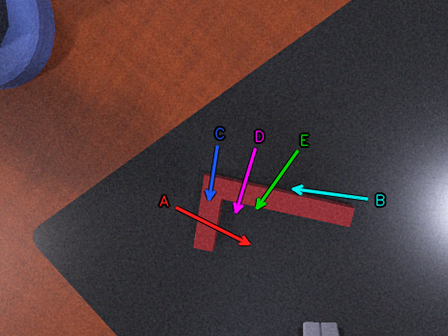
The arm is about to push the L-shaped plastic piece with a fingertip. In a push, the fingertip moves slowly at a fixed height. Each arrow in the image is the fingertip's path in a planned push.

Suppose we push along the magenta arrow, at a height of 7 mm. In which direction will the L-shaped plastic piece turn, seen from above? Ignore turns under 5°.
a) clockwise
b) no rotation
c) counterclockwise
c
